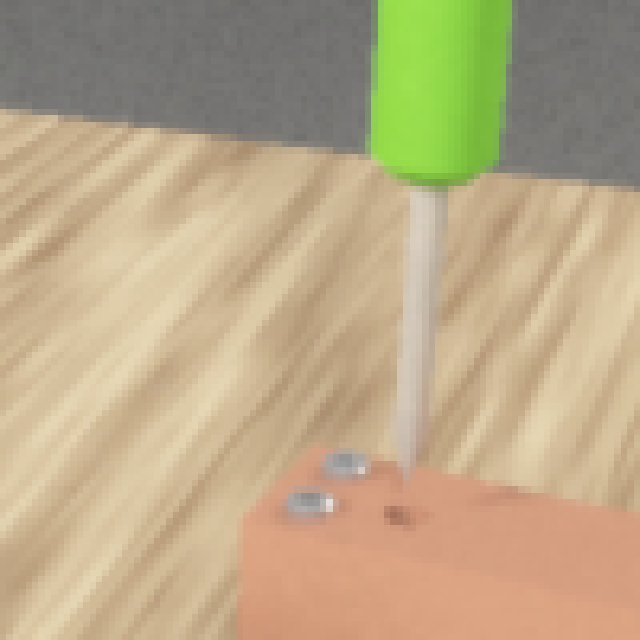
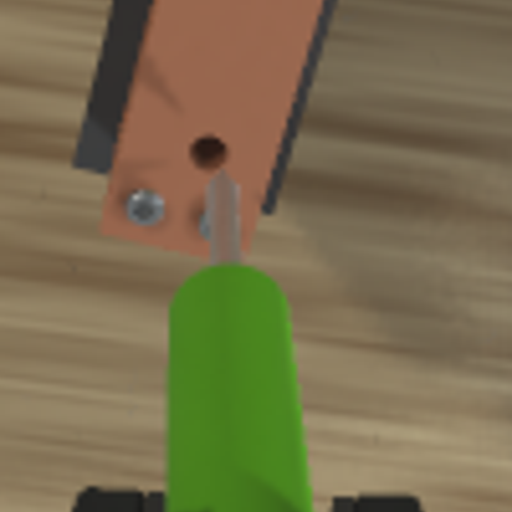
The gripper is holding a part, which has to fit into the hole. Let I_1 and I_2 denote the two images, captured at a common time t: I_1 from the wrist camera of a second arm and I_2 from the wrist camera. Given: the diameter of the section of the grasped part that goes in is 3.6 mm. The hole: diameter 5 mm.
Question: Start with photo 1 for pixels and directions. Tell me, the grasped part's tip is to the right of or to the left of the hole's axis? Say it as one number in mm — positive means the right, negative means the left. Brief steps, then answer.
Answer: Leading end at [406, 481], hole at [407, 515]
Gap along the axis ≈ 4.6 mm
Pushed straight in, it lands at [404, 522]
Its miss has a component of 2.1 px to the left
Scale that way ≈ 9.85 px/mm
Offset = 2.1 / 9.85 = 0.2 mm
=> -0.2
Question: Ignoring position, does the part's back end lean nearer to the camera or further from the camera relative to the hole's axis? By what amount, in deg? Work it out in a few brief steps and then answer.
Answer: If it were straight, the part would be seen about 64° from end-on
It's seen about 61° from end-on
Its back end leans 64 - 61 = 3° nearer to the camera, so its leading end points further from the camera
=> Nearer, 3 deg
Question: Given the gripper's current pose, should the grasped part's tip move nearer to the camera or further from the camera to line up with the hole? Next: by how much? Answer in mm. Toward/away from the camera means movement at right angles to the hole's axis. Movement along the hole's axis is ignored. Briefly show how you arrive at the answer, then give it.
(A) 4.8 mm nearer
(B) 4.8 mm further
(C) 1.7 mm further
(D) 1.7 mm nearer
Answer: Photo 1: leading end at [406, 481], hole at [407, 515]
Photo 2: leading end at [221, 170], hole at [208, 153]
Let g be the gap along the axis, d the offset away from photo 1's camera, and s the offset to the right in photo 1
s ≈ -0.2 mm
In photo 1 it looks 3.3 mm out along the axis: 0.89 g + 0.46 d = 3.3
In photo 2 it looks 1.7 mm across the axis (right is positive): -0.99 d - 0.16 s = 1.7
Solving: g = 4.6 mm, d = -1.7 mm
=> C
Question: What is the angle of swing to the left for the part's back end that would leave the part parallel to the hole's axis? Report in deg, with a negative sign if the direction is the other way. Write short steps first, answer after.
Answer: Leading end at [406, 481]
30 mm back along its center line: [429, 206]
If it were straight, that would be at [422, 200]
The difference has a component of 7.5 px to the right
At about 10.38 px/mm, that's 7.5 / 10.38 = 0.7 mm
Its back end leans asin(0.7 / 30) = 1° that way, so its leading end points to the left
=> 1
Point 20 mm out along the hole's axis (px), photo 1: [416, 333]
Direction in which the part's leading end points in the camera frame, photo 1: [-0.07, 0.93, 0.35]
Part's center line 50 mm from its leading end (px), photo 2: [233, 395]
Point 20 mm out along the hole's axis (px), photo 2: [203, 229]
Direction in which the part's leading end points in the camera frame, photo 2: [-0.01, -0.32, 0.95]
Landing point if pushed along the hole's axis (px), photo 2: [222, 154]
